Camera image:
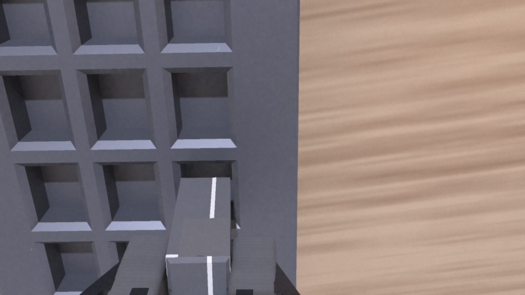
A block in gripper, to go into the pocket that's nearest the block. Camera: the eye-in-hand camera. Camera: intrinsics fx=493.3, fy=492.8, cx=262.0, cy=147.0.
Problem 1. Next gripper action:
Swing the block's tail end 3.5 degrees left, pivoting on its leading end. Move the block 1.0 mm closer to the camera. Then slide it straight in.

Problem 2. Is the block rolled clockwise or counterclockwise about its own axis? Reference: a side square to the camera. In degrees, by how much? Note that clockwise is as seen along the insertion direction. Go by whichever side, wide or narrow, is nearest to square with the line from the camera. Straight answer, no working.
counterclockwise, 5.9 degrees

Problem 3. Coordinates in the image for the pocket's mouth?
(207,196)

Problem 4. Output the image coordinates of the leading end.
(206,204)

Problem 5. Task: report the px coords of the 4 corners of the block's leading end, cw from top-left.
(184,179), (226,178), (227,227), (187,228)

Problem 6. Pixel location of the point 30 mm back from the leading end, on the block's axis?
(200,280)

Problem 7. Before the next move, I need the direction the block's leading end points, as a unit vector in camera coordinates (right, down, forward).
[-0.06, -0.42, 0.91]

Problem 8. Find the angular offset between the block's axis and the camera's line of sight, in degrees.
31.3 degrees

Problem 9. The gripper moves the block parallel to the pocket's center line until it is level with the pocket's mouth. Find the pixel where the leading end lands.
(207,199)

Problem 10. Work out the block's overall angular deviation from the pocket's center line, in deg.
3.6 degrees
